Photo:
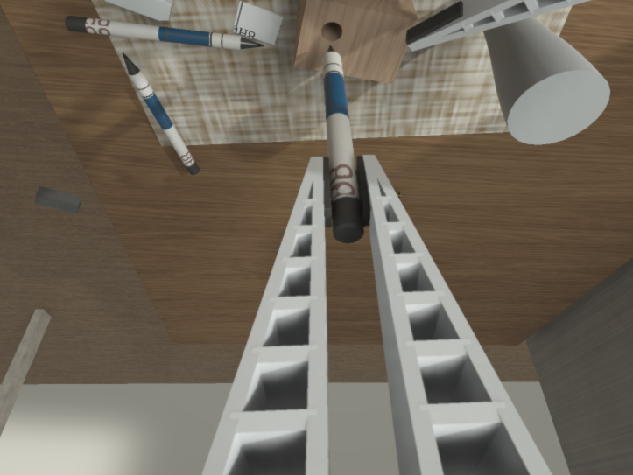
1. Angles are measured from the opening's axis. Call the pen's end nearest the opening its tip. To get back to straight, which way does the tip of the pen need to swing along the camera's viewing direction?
Toward the camera
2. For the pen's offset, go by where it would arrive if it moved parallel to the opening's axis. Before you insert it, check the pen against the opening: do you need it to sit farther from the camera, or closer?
Closer
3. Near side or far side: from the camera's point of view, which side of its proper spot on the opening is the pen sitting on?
Far side
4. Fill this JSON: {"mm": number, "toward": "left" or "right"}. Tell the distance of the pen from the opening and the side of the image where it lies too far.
{"mm": 1.2, "toward": "left"}
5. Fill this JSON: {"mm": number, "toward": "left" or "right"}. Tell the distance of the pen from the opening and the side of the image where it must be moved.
{"mm": 1.2, "toward": "right"}
